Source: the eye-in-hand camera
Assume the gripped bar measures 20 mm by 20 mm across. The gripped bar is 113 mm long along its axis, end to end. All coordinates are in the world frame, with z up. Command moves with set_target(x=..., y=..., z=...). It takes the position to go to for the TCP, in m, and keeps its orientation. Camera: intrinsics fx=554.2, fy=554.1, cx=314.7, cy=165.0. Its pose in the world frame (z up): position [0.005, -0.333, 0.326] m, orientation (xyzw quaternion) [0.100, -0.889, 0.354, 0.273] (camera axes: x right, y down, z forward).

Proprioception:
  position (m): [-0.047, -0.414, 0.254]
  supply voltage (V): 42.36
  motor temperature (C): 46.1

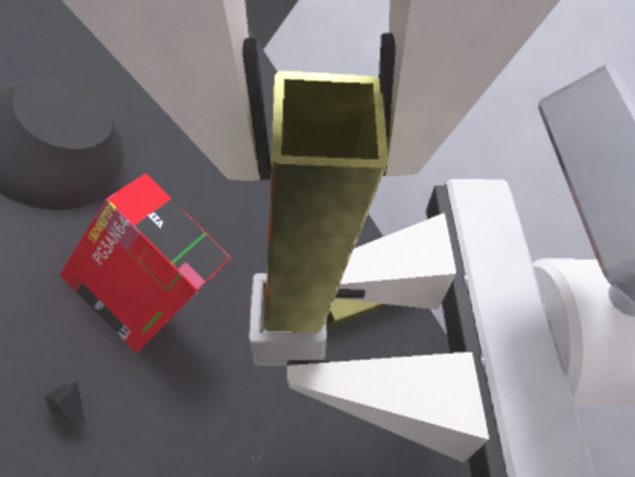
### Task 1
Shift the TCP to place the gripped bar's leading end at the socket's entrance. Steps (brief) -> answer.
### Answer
Now at [-0.047, -0.414, 0.254]
Move by [-0.005, -0.006, -0.012]
x: -0.047 - 0.005 = -0.052
y: -0.414 - 0.006 = -0.420
z: 0.254 - 0.012 = 0.242
=> set_target(x=-0.052, y=-0.420, z=0.242)
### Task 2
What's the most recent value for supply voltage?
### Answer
42.36 V
